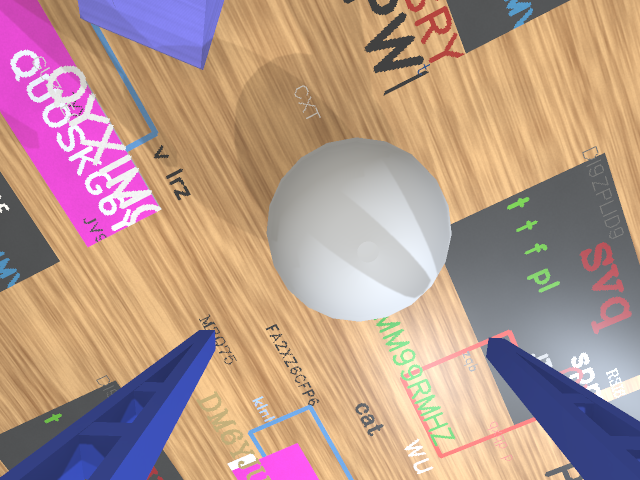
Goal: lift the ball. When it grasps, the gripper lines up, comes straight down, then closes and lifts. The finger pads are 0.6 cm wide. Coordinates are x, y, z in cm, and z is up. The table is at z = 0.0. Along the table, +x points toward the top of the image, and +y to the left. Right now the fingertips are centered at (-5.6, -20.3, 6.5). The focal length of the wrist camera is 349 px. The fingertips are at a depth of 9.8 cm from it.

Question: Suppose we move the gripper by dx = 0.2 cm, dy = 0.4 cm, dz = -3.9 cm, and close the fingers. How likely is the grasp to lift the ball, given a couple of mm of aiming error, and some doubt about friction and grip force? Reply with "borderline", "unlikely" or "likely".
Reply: unlikely

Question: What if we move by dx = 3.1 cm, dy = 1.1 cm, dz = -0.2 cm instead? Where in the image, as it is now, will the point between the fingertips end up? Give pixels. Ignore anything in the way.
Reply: (313, 234)
